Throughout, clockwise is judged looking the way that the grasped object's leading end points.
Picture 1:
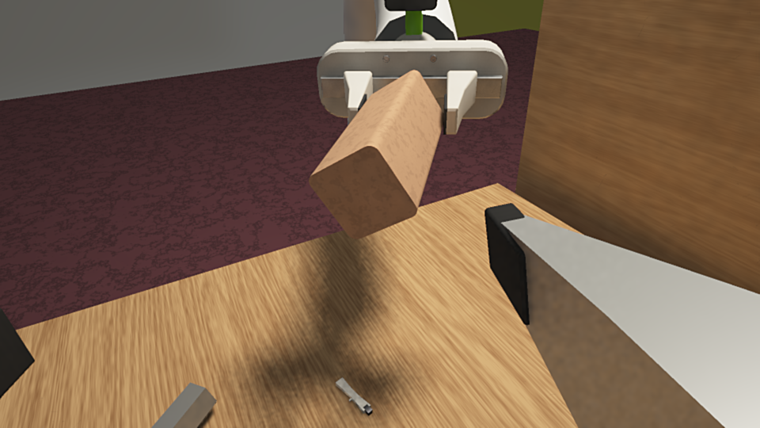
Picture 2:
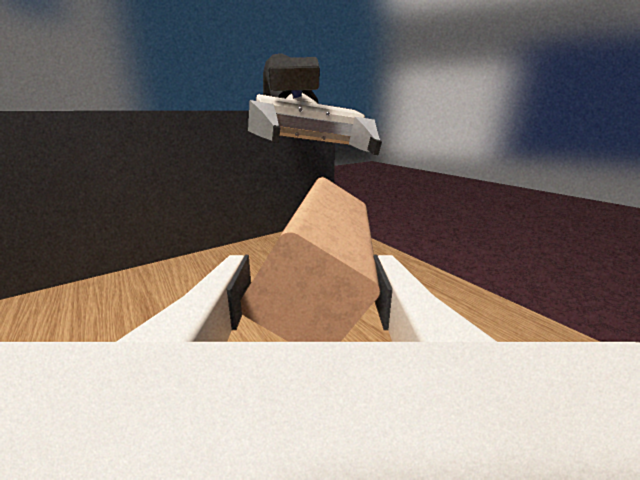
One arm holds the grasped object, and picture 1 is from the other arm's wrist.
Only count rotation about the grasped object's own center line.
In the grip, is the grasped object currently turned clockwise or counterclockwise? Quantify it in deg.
clockwise, 32°

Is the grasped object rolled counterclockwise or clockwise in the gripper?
clockwise
